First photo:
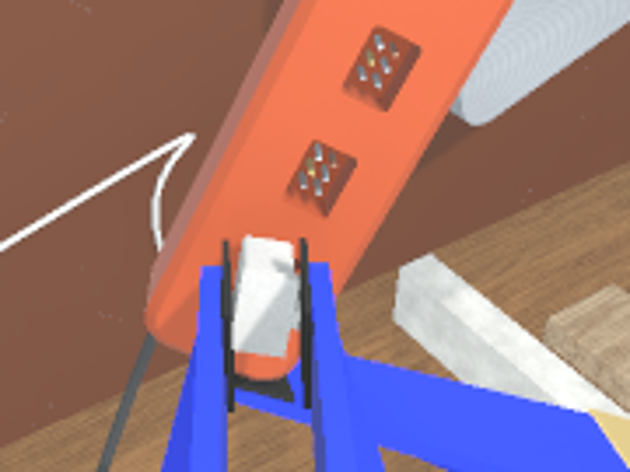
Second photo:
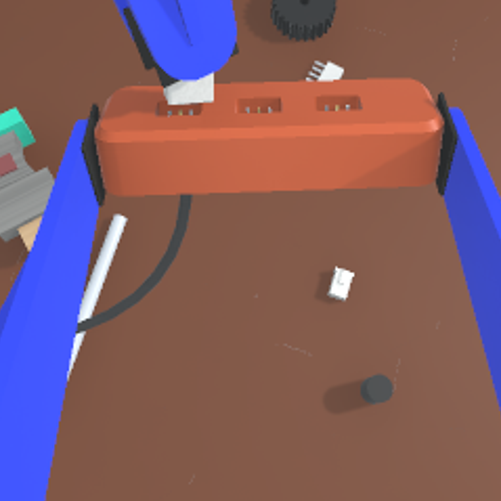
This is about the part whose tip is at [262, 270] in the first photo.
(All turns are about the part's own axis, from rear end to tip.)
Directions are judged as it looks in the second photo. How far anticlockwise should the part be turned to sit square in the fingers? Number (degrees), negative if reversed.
11

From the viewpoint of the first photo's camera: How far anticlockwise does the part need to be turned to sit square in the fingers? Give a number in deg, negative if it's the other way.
11

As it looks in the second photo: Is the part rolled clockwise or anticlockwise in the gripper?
clockwise
